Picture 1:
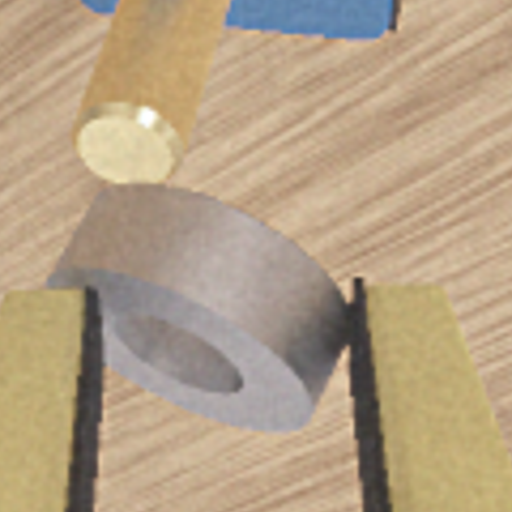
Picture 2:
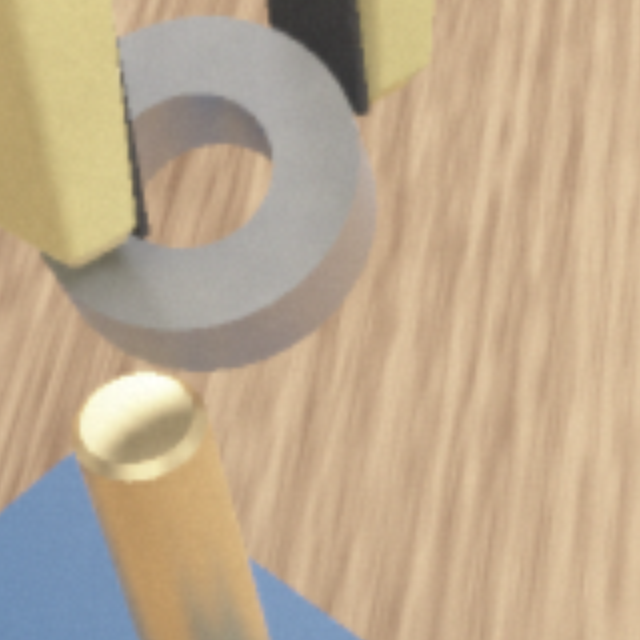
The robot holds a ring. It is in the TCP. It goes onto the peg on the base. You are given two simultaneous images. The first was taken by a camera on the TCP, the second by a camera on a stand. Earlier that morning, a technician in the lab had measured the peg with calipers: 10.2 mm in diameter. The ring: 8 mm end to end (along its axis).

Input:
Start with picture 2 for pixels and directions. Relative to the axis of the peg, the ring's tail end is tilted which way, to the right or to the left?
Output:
Left

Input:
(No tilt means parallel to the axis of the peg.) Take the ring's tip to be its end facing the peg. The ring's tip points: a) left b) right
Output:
b

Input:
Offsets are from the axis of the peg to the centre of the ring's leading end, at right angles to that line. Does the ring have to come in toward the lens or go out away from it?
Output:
in

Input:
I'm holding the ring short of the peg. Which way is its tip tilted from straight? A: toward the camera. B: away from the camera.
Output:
B

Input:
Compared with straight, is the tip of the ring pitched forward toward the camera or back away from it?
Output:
The tip is pitched back away from the camera.
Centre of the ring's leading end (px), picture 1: (221, 268)
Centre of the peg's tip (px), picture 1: (125, 152)
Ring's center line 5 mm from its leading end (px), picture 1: (194, 319)
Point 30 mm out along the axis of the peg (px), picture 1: (29, 436)
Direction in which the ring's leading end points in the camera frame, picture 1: [0.42, -0.81, 0.41]
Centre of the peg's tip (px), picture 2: (136, 418)
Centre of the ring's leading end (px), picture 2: (214, 218)
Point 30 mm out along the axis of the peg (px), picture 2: (47, 126)
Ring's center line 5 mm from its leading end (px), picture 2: (199, 189)
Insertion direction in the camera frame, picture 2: [0.15, 0.62, 0.77]
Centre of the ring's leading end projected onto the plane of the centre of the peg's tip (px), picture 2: (241, 327)
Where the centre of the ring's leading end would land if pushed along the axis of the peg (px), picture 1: (248, 165)
